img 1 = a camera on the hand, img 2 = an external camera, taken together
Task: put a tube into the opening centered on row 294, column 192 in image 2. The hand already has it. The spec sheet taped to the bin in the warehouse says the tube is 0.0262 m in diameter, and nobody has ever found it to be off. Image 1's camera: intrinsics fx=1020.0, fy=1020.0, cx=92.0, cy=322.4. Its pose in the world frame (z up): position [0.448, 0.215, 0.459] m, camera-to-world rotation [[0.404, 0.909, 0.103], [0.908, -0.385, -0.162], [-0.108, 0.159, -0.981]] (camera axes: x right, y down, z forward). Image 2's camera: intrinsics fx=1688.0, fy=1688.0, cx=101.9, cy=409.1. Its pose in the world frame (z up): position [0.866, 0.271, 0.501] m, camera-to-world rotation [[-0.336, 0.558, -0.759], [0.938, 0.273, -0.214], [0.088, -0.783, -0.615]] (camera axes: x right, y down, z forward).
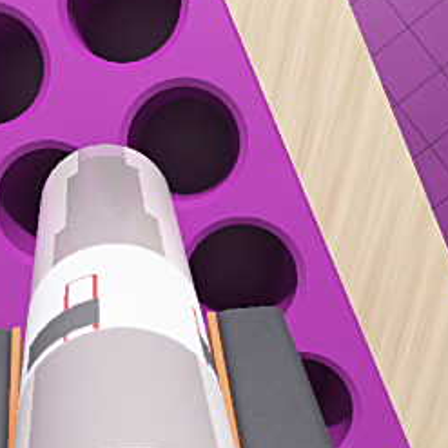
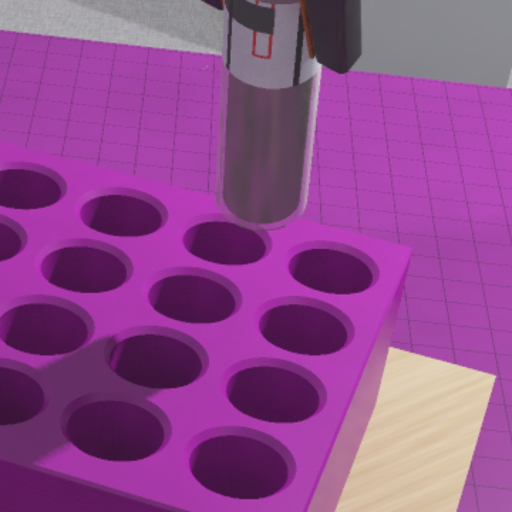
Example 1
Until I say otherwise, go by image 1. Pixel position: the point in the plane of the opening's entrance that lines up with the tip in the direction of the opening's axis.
(122, 198)
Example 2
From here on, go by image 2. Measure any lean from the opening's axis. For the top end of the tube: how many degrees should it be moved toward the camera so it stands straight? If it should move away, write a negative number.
-17°
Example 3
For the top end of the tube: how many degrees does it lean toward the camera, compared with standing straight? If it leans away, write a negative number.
+17°
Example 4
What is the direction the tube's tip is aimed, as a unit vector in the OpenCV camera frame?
[0.02, 0.58, 0.81]
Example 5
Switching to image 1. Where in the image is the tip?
(105, 206)
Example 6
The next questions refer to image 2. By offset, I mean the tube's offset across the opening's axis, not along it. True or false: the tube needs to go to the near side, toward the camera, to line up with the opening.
False
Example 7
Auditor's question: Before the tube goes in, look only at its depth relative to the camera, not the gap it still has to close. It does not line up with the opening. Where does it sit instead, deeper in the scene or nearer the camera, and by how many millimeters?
Nearer the camera, 9.4 mm
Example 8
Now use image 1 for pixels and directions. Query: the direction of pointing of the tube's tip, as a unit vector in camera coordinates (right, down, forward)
[-0.01, -0.43, 0.90]
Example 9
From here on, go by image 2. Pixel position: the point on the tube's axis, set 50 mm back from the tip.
(271, 69)
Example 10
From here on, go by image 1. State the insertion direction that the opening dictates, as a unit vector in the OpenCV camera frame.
[0.11, -0.16, 0.98]
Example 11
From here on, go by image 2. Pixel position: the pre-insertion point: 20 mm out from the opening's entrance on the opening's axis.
(200, 239)
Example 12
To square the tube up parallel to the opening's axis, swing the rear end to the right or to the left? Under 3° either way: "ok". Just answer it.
right
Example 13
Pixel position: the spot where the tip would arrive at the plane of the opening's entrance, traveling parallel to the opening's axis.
(240, 319)
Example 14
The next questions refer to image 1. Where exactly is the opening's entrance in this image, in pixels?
(47, 204)
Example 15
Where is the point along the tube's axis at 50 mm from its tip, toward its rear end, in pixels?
(113, 310)
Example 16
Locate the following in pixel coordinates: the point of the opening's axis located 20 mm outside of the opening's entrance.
(34, 208)
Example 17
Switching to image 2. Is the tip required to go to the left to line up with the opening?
yes
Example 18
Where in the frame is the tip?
(261, 199)
